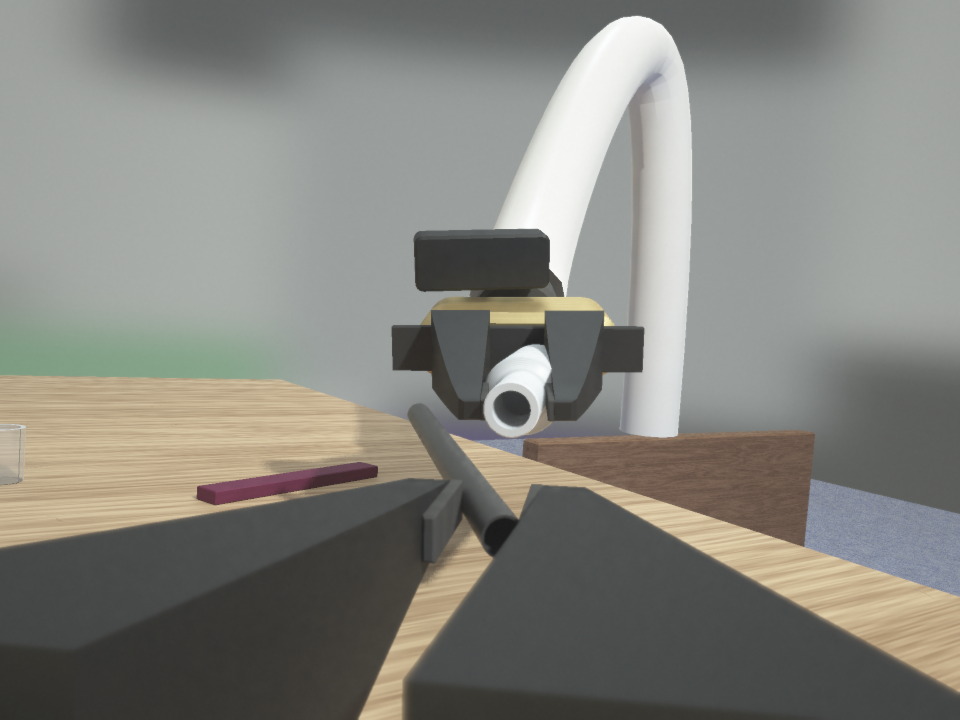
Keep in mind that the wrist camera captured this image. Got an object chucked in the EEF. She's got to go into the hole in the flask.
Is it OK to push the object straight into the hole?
No. Swing the object's back end 19° left, pivoting on its leading end. Move the object 26.4 mm right. Then push it straight in.

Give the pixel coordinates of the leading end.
(418, 414)

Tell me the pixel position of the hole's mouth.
(511, 409)

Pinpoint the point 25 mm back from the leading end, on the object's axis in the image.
(428, 428)

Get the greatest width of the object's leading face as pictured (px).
23

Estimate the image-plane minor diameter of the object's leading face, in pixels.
22

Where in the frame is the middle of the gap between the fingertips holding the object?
(496, 501)

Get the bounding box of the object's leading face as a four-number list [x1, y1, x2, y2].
[407, 403, 430, 425]

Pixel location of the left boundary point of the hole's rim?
(491, 409)

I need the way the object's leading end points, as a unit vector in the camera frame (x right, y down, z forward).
[-0.18, -0.08, 0.98]

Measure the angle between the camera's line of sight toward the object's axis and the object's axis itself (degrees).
11

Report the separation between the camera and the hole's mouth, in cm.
25.1 cm

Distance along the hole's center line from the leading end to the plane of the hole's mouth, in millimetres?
Can't tell exactly from nearly end-on: roughly 0 to 23 mm. A side view would settle it.

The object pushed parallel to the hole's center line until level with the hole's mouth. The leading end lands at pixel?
(430, 406)

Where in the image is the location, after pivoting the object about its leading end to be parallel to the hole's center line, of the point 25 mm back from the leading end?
(398, 428)
